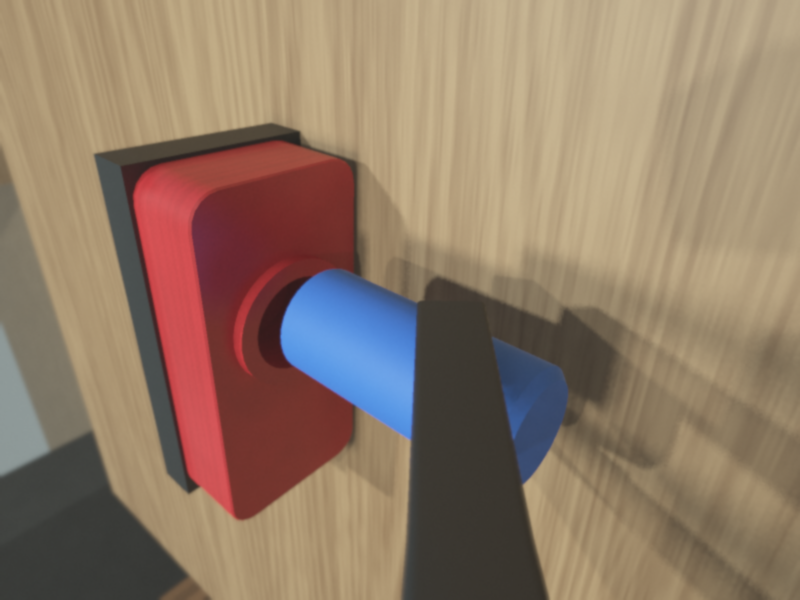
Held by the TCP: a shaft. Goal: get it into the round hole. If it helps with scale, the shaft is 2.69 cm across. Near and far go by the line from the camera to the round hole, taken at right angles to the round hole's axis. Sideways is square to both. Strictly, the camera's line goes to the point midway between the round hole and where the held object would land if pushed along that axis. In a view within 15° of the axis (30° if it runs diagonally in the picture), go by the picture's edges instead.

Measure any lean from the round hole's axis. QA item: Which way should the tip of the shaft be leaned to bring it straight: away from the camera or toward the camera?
The tip should be leaned 2° toward the camera.
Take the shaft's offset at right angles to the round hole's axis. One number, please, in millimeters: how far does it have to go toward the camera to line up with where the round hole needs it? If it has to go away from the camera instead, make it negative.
-11.3 mm
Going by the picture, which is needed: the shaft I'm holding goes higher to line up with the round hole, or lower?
lower
